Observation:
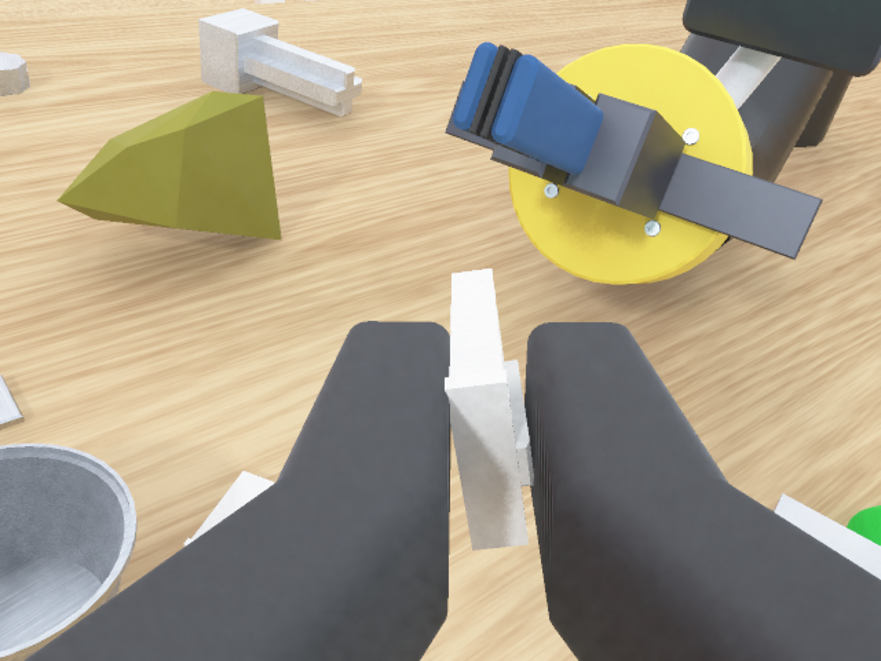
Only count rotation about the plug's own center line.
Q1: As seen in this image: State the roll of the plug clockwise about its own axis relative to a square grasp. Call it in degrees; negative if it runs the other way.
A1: -9
